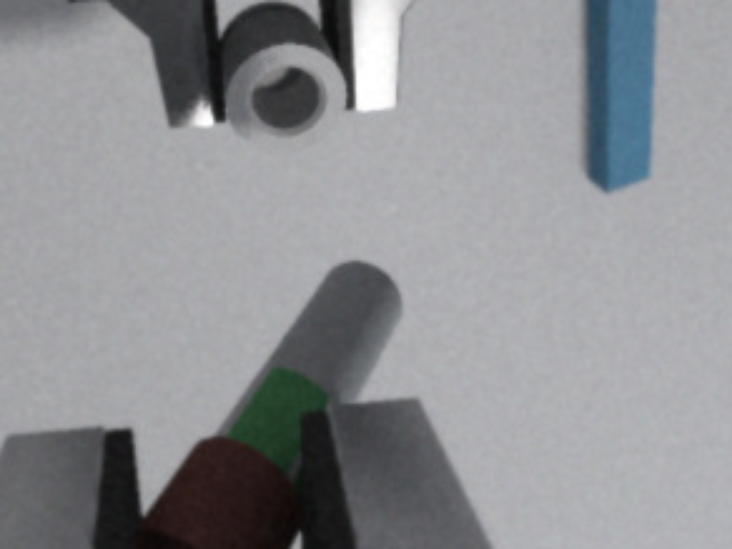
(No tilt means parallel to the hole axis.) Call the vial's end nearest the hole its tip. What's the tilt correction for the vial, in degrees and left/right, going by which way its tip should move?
33° left
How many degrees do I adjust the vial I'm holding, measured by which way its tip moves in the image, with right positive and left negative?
-33°
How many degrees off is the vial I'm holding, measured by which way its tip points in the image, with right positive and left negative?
33°
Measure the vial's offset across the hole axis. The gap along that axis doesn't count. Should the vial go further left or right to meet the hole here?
left
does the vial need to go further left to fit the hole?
yes
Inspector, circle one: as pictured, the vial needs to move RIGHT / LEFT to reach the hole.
Left
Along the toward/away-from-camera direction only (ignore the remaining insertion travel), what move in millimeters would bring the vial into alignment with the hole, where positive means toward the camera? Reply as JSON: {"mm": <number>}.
{"mm": -0.9}
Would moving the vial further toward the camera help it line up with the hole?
No
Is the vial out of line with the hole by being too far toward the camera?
Yes
